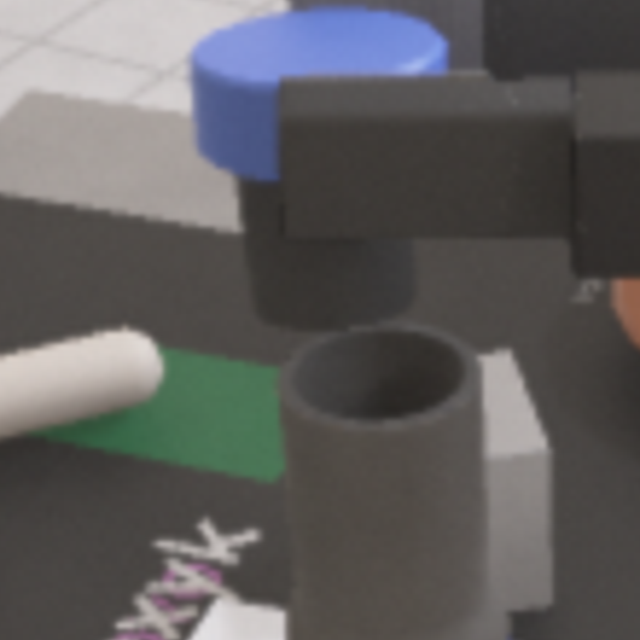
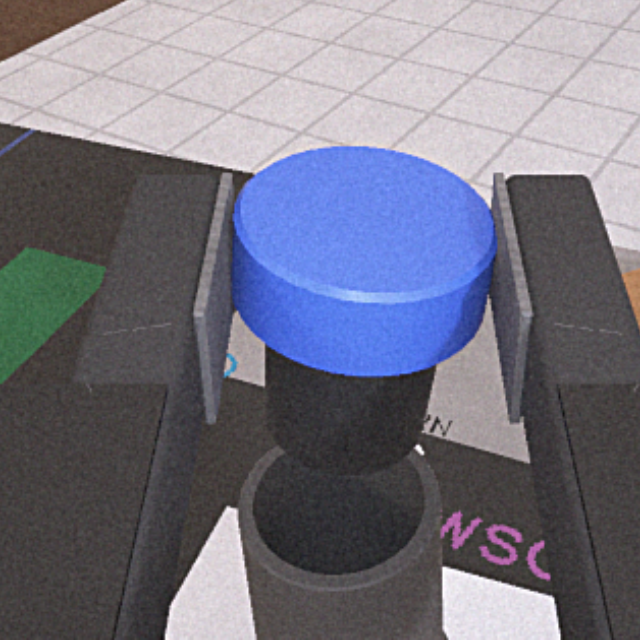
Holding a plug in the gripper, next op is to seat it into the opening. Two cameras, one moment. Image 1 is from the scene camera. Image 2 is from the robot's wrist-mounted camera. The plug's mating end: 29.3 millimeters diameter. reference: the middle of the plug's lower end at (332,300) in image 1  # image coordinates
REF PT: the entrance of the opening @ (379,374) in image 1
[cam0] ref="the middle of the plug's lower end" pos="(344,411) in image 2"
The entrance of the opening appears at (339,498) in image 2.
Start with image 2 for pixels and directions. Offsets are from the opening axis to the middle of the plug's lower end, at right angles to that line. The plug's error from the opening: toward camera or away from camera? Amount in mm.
Away from camera, 6.9 mm.
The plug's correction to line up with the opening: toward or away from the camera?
Toward
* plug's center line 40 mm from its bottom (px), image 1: (316,58)
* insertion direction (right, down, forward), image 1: [0.05, 0.72, 0.69]
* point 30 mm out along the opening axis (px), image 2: (327,368)
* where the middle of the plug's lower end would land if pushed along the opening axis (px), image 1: (338,371)
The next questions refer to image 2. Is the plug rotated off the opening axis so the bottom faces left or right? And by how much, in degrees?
left, 8°
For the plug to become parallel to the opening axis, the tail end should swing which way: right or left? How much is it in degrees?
left, 8°
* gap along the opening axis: 13.4 mm
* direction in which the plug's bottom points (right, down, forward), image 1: [0.05, 0.81, 0.59]
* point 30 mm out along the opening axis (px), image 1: (368,211)
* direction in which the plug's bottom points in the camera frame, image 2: [-0.09, 0.88, 0.47]
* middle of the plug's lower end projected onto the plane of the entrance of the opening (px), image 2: (348,466)
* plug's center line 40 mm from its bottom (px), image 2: (366,222)
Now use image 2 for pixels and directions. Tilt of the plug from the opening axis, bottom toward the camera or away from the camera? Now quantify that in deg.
away, 1°
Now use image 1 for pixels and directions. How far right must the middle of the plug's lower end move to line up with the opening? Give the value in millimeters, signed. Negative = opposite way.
7.0
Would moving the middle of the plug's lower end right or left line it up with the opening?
right
